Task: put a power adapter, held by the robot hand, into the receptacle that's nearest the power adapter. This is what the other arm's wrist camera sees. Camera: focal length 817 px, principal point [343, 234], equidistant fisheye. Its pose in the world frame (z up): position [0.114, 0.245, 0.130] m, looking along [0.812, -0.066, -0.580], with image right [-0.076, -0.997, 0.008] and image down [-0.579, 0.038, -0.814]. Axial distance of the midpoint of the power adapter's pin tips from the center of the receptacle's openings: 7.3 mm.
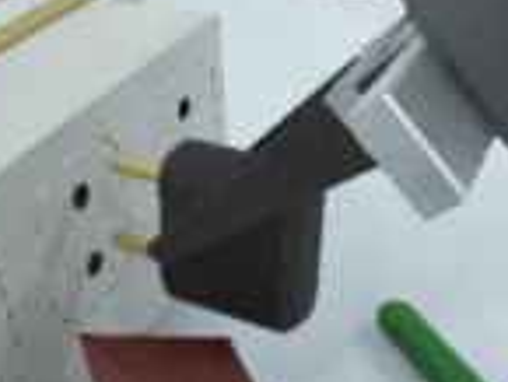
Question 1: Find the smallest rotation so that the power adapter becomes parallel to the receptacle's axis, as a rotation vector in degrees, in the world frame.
[-1, 0, 2]
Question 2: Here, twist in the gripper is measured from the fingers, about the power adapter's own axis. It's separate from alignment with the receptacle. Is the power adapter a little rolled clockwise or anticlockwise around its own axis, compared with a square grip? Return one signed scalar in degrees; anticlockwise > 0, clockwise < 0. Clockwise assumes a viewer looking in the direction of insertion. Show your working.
Across its tip, its midline runs from [112, 152] to [115, 246]
Square in the fingers, that would run from [106, 155] to [120, 242]
So it's rolled about 10° clockwise
Answer: -10
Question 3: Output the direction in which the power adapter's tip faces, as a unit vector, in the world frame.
[0.46, 0.89, 0.01]
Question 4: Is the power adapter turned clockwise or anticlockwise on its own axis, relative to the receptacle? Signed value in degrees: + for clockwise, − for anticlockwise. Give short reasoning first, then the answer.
Across its tip, its midline runs from [112, 152] to [115, 246]
Matched to the receptacle, that would run from [106, 155] to [120, 242]
So it's rolled about 10° clockwise
Answer: 10
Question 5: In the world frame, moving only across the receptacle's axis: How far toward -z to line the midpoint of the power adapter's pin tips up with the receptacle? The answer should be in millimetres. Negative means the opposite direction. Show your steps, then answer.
Move toward the bottom of the picture ≈ 8.3 mm, along [-0.58, 0.28, -0.76]
Move away from the viewer ≈ 3.8 mm, along [0.69, -0.33, -0.65]
z: 8.3 × -0.76 + 3.8 × -0.65 = -8.8 mm
Answer: 8.8
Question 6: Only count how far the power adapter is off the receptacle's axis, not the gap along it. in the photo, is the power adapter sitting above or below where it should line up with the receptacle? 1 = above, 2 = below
1
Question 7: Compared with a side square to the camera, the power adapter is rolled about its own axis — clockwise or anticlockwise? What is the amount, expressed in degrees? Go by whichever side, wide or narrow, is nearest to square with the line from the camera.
30 deg anticlockwise
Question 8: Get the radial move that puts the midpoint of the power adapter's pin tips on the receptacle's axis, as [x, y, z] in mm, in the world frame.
[-2.2, 1.1, -8.8]
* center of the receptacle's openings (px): [88, 231]
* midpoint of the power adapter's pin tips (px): [113, 200]
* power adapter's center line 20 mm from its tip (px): [188, 221]
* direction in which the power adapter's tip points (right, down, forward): [-0.92, -0.25, 0.31]
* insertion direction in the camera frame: [-0.93, -0.21, 0.29]
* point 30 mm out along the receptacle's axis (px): [199, 261]
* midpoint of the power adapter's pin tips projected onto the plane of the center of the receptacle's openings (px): [88, 194]
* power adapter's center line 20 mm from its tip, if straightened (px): [189, 218]
